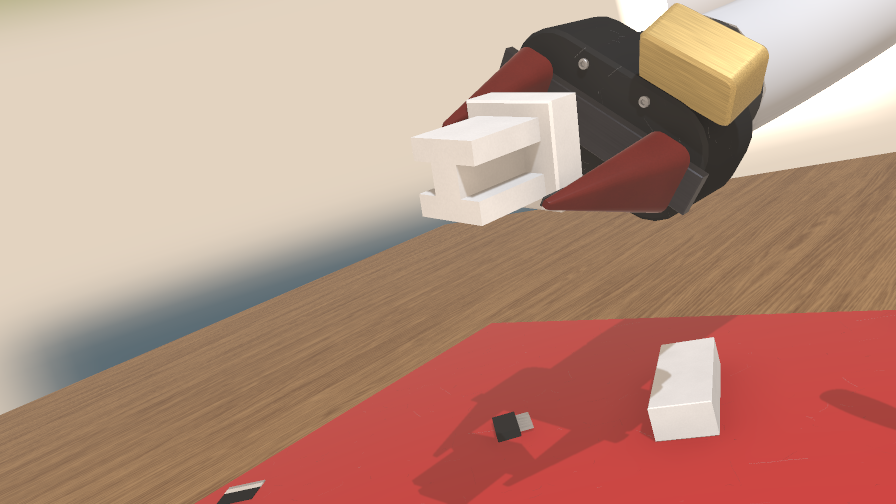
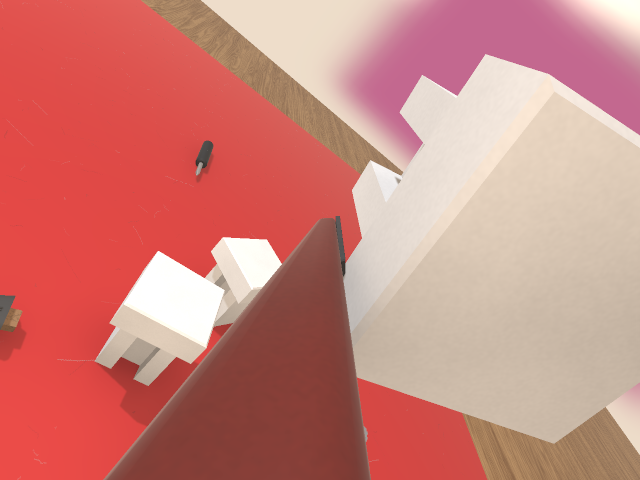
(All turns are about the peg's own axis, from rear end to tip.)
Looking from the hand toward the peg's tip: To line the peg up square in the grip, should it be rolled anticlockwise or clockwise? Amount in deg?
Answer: 30° anticlockwise
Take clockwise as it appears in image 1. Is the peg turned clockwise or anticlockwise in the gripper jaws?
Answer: Anticlockwise
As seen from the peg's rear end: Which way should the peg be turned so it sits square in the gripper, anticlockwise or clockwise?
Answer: Anticlockwise
